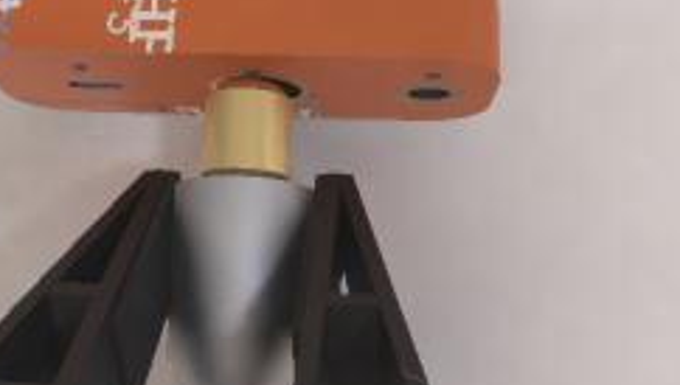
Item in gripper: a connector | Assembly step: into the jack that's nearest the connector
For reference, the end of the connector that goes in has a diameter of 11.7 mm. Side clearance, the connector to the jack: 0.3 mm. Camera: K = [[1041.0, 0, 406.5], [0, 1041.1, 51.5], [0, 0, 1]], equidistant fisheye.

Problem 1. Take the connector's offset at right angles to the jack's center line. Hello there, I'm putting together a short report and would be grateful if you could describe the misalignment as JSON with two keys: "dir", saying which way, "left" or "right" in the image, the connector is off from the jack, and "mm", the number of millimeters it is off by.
{"dir": "left", "mm": 1.3}

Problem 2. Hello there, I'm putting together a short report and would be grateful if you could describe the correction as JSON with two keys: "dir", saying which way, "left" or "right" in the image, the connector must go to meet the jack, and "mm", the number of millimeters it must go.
{"dir": "right", "mm": 1.3}

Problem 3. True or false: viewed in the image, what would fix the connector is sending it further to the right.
True

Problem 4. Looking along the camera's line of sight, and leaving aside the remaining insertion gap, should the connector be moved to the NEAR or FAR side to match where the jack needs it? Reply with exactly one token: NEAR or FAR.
FAR

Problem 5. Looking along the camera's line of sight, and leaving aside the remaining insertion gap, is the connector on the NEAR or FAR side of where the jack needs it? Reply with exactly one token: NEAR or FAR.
NEAR

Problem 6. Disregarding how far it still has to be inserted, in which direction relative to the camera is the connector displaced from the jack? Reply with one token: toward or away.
toward
